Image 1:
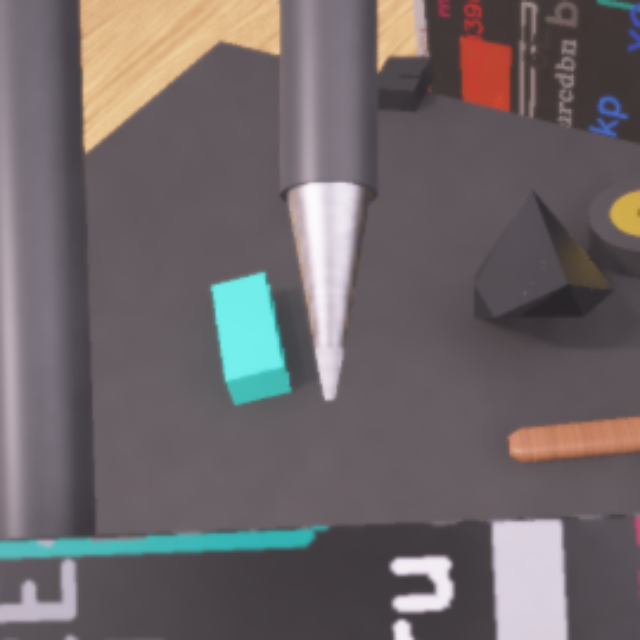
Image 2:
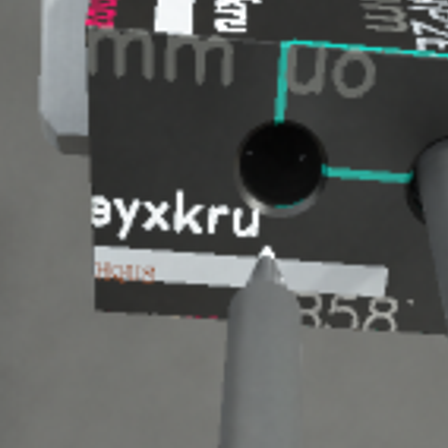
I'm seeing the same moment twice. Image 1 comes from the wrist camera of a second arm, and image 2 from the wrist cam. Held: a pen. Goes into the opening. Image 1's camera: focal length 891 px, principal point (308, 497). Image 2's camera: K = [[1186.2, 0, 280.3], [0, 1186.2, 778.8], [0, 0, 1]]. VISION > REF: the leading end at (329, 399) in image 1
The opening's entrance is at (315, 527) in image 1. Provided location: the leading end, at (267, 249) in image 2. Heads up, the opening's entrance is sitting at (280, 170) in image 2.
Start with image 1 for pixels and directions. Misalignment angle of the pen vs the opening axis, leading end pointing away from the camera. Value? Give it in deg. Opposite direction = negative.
4

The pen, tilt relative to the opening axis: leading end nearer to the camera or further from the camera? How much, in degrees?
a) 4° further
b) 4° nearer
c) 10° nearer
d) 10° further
a

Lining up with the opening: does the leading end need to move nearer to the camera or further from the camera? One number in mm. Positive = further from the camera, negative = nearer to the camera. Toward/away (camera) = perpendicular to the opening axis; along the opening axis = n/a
-4.6

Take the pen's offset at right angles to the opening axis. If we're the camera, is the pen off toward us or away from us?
away from us

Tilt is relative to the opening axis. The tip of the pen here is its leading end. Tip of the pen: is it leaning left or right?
Left.
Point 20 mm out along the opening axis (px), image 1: (304, 271)
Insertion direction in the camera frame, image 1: [0.04, 1.00, -0.04]
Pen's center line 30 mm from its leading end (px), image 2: (263, 378)
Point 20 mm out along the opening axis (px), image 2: (285, 254)
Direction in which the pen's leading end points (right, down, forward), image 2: [0.01, -0.74, 0.68]
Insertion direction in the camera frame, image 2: [-0.03, -0.79, 0.62]
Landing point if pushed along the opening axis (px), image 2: (265, 206)
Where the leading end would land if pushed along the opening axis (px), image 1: (334, 527)
